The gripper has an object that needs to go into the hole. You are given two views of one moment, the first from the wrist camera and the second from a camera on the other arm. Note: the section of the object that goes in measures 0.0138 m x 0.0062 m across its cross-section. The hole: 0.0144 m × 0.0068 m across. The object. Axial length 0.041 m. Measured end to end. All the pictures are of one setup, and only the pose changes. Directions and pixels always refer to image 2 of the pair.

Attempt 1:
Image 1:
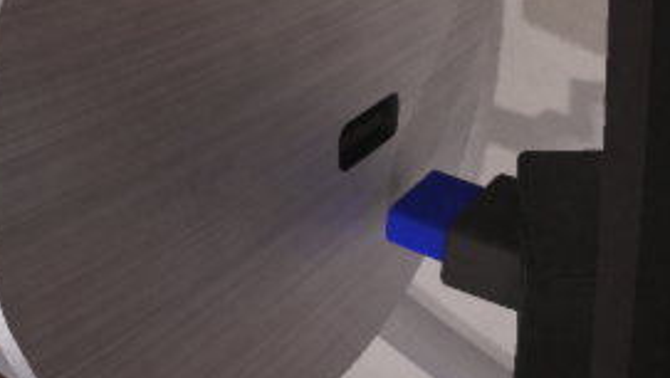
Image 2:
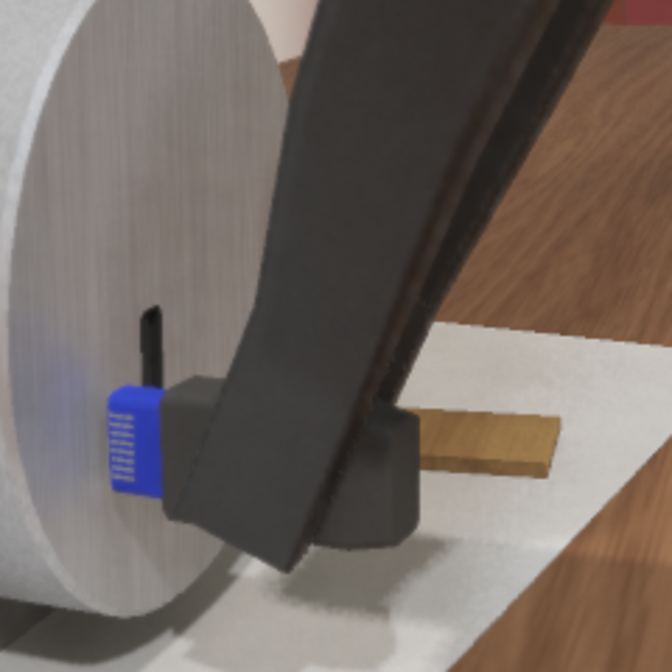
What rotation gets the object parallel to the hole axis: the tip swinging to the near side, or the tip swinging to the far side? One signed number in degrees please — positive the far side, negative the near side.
-4
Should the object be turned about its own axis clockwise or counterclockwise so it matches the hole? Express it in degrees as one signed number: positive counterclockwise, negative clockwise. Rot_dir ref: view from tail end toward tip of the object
0
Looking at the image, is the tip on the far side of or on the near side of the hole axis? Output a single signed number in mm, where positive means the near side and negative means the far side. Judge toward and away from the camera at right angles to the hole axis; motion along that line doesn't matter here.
+11.1
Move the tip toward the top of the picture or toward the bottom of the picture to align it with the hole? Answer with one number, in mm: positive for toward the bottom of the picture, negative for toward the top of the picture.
-11.3

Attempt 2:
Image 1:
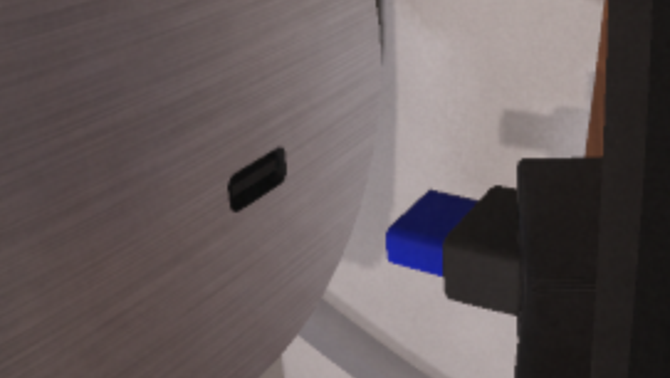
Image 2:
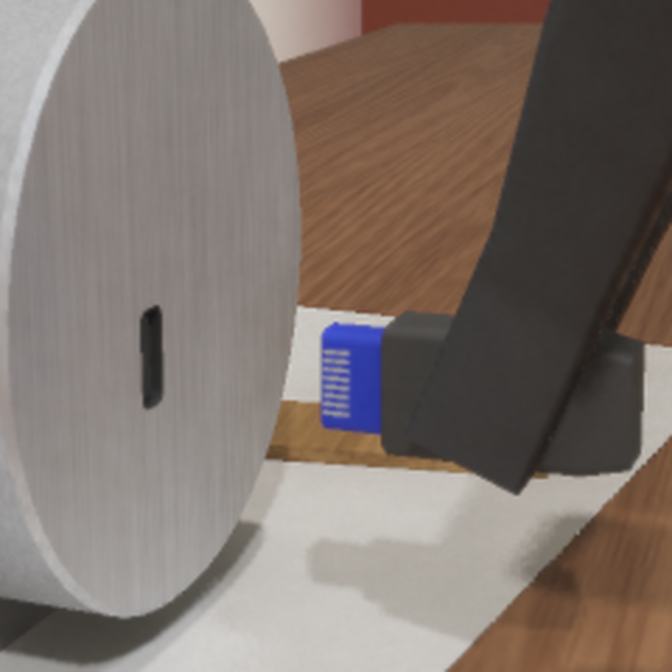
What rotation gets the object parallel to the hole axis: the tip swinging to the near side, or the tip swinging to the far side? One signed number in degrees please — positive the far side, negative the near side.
0
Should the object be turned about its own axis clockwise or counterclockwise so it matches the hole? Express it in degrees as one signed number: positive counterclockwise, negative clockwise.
0
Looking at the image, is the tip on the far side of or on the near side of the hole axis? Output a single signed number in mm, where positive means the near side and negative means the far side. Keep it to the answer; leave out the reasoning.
0.0
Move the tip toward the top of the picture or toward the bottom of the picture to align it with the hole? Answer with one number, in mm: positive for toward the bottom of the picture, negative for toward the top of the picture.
0.0
